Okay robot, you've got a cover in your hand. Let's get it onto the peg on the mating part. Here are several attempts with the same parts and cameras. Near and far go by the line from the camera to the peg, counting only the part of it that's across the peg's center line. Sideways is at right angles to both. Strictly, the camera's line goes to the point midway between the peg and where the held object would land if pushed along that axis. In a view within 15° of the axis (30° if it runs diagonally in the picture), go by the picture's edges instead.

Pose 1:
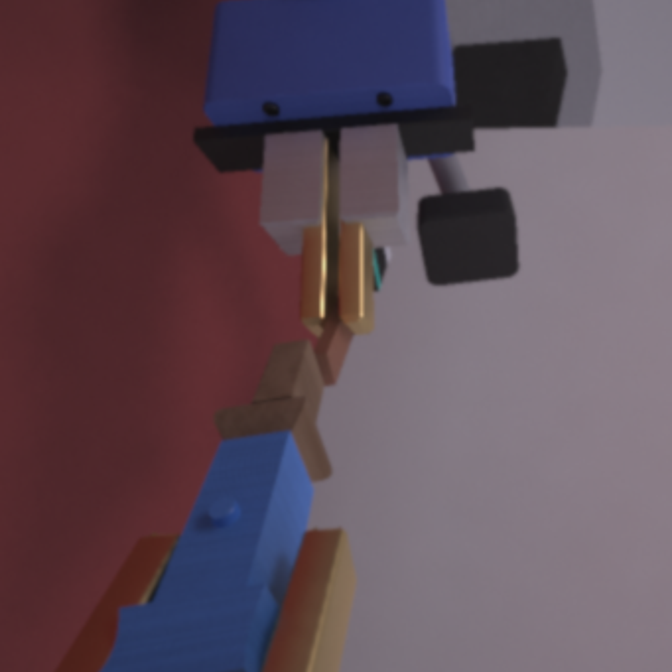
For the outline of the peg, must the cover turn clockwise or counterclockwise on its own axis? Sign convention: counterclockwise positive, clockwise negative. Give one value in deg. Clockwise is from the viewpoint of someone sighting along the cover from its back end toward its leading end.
-1.2
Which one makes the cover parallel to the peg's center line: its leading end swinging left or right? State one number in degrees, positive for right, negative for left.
5.4
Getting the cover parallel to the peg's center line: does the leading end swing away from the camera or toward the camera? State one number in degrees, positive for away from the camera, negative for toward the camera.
0.0
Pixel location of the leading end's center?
(300, 365)
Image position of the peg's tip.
(323, 370)
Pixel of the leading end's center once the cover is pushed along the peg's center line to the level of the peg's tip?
(301, 361)

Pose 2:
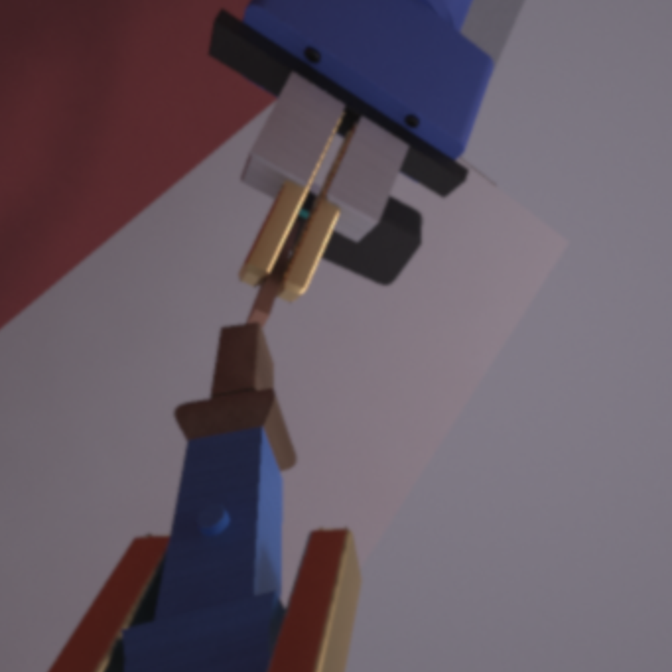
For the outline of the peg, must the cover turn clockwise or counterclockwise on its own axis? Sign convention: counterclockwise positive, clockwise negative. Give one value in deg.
-35.0
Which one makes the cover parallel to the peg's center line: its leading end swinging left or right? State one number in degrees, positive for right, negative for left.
8.5
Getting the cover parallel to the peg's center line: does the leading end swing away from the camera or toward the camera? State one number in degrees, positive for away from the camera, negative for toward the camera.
1.3
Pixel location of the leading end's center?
(248, 347)
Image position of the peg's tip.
(255, 326)
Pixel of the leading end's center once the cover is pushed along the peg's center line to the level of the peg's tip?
(259, 315)

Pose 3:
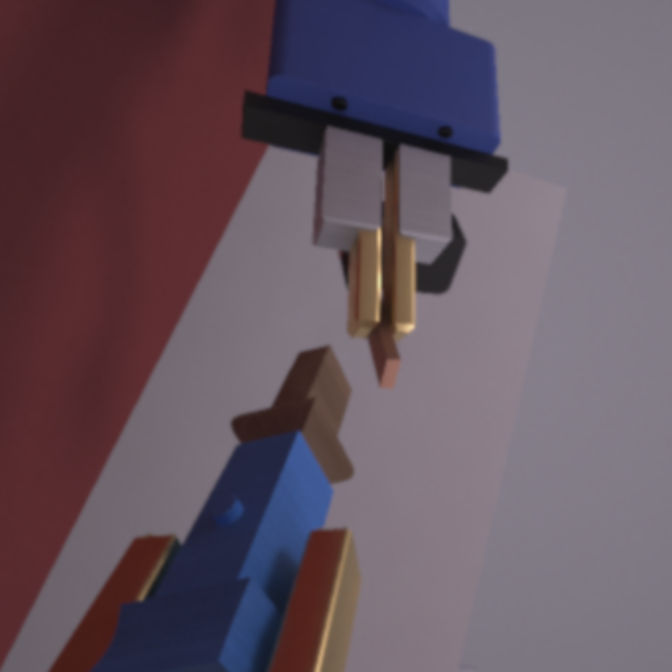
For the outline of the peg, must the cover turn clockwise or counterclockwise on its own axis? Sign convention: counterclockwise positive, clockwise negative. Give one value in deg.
-31.7
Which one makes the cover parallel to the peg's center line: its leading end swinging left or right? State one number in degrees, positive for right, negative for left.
-15.8
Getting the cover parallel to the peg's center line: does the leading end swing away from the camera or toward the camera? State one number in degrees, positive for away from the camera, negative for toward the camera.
-4.7
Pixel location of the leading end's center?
(325, 371)
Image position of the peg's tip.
(390, 374)
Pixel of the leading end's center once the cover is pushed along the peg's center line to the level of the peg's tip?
(324, 363)

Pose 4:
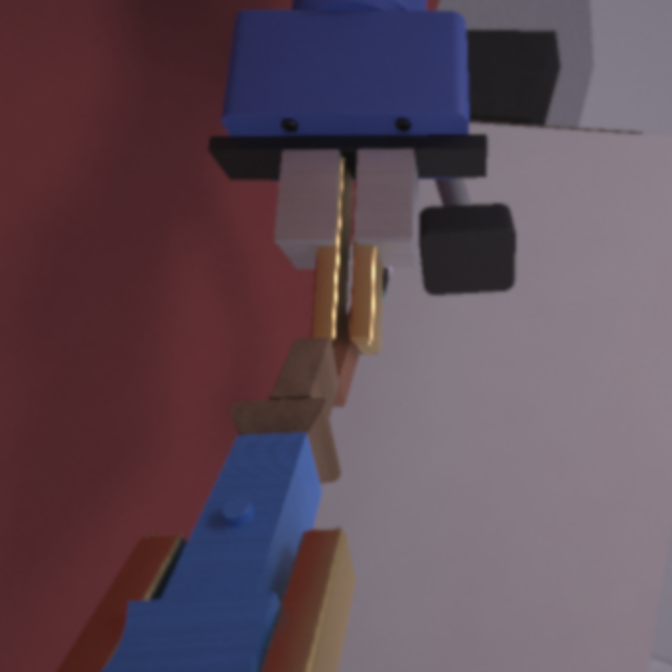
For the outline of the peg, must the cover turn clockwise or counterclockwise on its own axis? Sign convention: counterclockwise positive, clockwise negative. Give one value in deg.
0.0
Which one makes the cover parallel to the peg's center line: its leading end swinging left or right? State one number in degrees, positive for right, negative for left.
1.4
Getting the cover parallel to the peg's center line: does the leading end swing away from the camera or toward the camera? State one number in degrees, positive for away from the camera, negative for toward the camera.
1.5
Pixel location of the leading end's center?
(317, 361)
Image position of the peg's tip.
(334, 392)
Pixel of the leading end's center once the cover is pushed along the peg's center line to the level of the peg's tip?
(319, 358)

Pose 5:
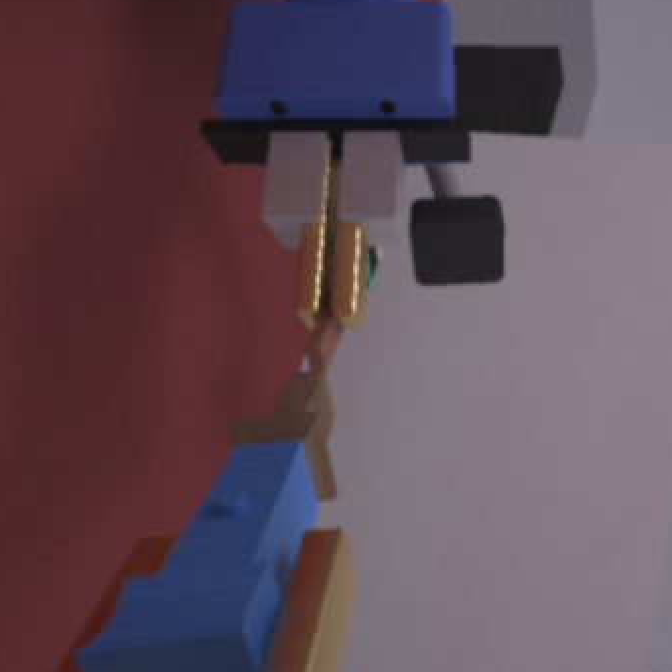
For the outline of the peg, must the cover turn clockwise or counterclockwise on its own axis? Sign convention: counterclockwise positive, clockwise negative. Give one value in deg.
-3.6
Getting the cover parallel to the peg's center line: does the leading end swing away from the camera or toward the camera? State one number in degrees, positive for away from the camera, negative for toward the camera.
-8.4
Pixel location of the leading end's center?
(313, 395)
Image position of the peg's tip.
(315, 360)
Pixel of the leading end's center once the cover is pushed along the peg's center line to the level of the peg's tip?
(322, 374)

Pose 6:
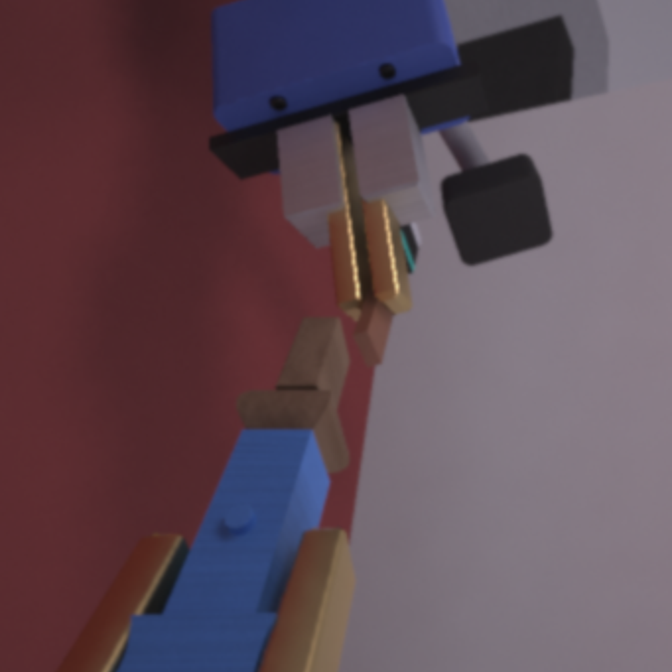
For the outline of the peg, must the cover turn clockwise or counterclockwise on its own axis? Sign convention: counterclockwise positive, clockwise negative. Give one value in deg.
14.4
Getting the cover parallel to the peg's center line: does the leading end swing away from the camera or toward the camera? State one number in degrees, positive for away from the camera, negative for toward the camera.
10.7
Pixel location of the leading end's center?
(327, 340)
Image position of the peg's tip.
(367, 349)
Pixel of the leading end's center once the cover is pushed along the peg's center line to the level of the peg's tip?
(328, 336)

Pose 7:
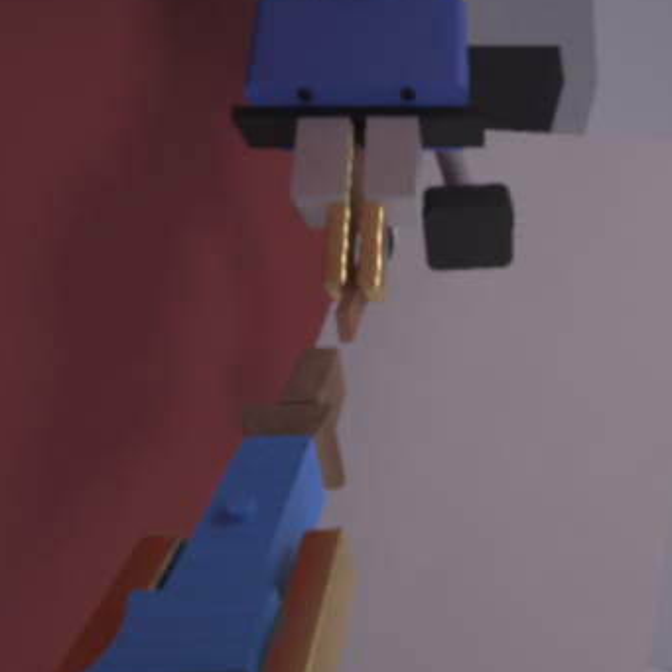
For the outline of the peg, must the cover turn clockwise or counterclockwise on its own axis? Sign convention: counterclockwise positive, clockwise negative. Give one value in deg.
0.0
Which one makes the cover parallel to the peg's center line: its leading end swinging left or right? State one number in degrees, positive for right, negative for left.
0.0
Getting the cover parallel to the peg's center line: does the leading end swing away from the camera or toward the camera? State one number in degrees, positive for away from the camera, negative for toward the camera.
0.0
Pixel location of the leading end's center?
(325, 371)
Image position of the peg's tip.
(343, 327)
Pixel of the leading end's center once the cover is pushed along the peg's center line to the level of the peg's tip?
(343, 327)

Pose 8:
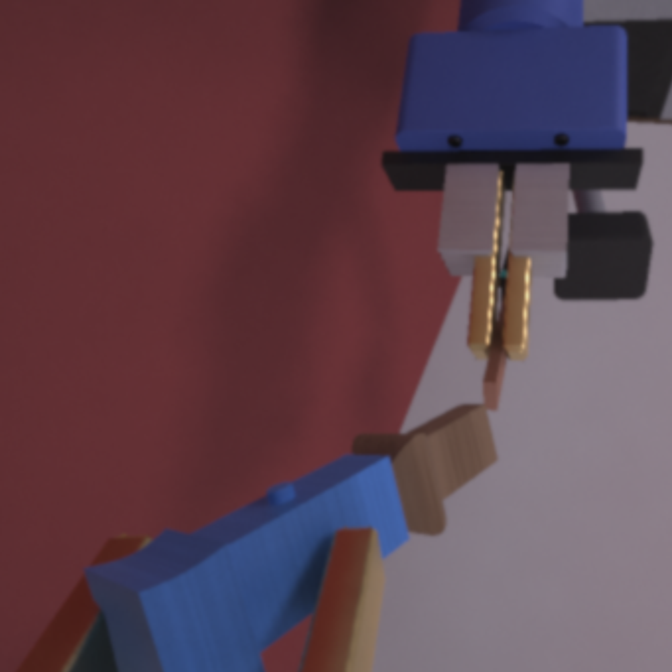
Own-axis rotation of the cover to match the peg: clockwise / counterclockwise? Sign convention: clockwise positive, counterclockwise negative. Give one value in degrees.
19.1
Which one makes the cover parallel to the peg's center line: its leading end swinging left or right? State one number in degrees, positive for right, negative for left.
-29.6
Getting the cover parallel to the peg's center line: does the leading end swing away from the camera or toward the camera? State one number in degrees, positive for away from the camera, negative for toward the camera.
-10.7
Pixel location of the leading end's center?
(478, 432)
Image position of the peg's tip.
(490, 396)
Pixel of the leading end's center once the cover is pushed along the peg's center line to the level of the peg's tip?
(488, 386)
